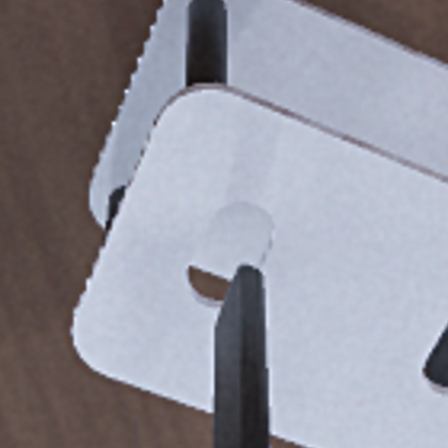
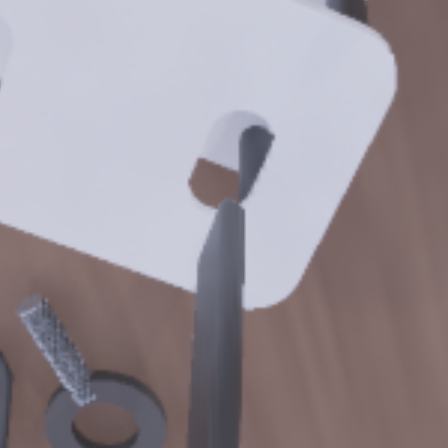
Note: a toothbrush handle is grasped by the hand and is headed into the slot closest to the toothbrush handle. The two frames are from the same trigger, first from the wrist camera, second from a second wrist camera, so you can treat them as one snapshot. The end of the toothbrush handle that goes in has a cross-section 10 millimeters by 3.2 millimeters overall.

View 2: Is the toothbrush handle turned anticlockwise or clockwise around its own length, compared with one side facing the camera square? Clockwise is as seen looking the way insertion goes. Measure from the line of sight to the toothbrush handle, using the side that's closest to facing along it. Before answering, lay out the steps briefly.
Across its leading end, its midline runs from [214, 218] to [230, 223]
Square to the camera, that would run from [213, 220] to [230, 221]
So it's rolled about 17° clockwise
Answer: Clockwise

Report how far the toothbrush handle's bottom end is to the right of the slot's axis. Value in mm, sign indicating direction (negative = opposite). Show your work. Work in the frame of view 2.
Leading end at [222, 220], slot at [230, 165]
Gap along the axis ≈ 9.9 mm
Pushed straight in, it lands at [223, 178]
Its miss has a component of 6.4 px to the left
Scale that way ≈ 8.28 px/mm
Offset = 6.4 / 8.28 = 0.8 mm
Answer: -0.8

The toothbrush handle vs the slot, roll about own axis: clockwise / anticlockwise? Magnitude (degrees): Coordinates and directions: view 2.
3° anticlockwise

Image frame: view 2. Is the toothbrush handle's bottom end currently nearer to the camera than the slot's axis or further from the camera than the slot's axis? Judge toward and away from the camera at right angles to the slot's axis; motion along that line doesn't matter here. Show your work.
View 2: leading end at [222, 220], slot at [230, 165]
View 1: leading end at [238, 286], slot at [230, 256]
Let g be the gap along the axis, d the offset away from view 2's camera, and s the offset to the right in view 2
s ≈ -0.8 mm
In view 2 it looks 6.3 mm out along the axis: 0.48 g + 0.88 d = 6.3
In view 1 it looks 3.3 mm out along the axis: 0.49 g - 0.87 d - 0.06 s = 3.3
Solving: g = 9.8 mm, d = 1.8 mm
Answer: Further
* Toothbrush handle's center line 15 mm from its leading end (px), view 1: [239, 359]
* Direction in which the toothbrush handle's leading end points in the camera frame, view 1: [-0.01, -0.68, 0.73]
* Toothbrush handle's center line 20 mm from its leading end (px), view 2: [218, 317]
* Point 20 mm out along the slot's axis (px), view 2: [227, 254]
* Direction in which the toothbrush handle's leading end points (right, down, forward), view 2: [-0.01, -0.68, 0.73]
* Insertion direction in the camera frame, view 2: [-0.01, -0.68, 0.73]
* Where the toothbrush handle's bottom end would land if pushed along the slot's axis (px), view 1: [237, 243]

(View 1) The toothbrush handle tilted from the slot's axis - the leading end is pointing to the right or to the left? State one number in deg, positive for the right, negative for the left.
0
